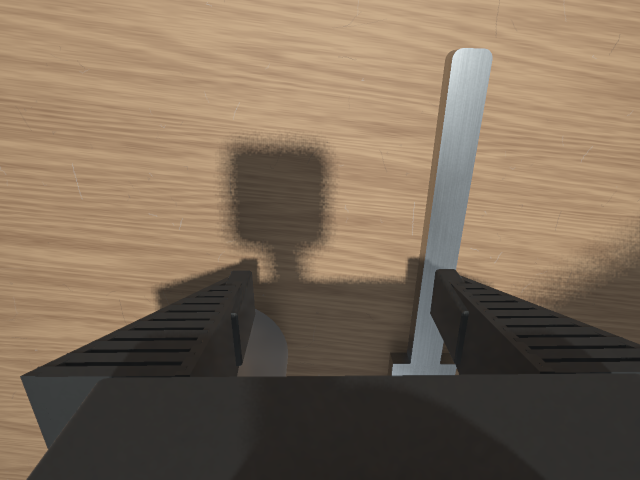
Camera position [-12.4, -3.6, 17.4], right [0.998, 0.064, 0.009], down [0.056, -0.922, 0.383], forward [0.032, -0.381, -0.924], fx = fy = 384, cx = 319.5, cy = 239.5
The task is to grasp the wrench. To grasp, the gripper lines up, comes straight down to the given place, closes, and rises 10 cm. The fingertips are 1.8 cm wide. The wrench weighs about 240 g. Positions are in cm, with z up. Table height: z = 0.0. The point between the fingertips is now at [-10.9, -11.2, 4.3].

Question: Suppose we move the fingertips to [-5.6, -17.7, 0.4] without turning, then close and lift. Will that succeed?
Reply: Yes.

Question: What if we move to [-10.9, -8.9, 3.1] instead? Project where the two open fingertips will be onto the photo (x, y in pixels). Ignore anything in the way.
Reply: [258, 225] and [434, 224]

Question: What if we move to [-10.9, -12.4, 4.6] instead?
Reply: [252, 323] and [429, 321]

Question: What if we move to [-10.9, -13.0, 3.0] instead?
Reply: [258, 313] and [416, 312]
